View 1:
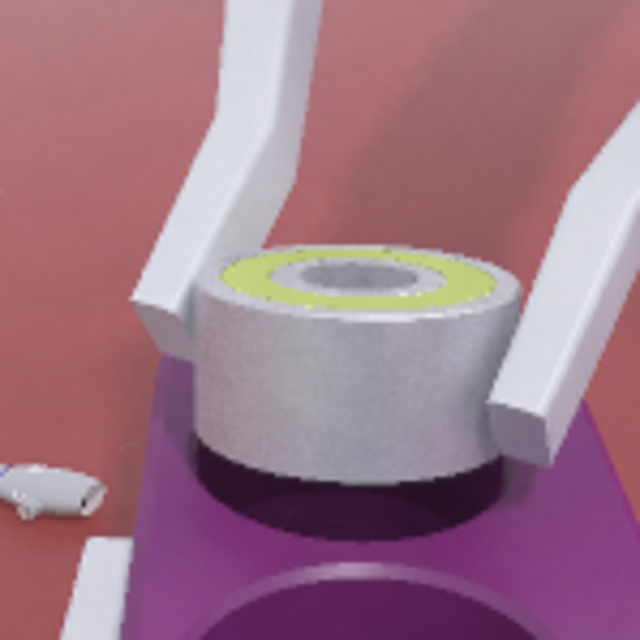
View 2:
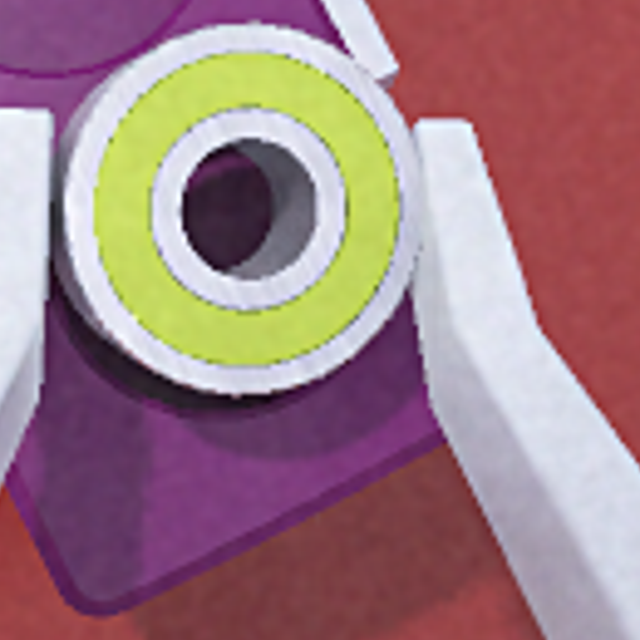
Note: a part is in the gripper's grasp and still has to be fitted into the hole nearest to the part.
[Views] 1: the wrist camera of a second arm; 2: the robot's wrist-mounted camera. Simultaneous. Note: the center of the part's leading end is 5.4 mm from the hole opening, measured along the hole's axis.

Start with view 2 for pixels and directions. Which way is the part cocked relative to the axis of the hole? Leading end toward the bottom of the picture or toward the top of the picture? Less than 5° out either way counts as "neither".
up

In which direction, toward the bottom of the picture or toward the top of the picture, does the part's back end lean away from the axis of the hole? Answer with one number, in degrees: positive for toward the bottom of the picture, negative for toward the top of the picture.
9

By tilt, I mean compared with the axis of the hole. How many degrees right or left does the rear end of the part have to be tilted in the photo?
5° left.

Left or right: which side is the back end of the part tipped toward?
Right

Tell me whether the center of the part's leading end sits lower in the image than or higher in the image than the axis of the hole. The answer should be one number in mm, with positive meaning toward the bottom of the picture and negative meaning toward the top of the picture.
-3.4
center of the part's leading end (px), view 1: (353,424)
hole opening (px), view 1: (351,449)
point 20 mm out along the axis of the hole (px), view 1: (359,297)
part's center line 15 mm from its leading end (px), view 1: (357,299)
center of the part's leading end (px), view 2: (212,208)
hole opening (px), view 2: (218,244)
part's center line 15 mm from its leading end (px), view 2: (244,209)
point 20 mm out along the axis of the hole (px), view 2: (245,218)
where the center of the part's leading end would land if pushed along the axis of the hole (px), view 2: (206,215)
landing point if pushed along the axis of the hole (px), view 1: (351,464)

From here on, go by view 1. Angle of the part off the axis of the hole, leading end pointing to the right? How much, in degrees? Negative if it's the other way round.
1
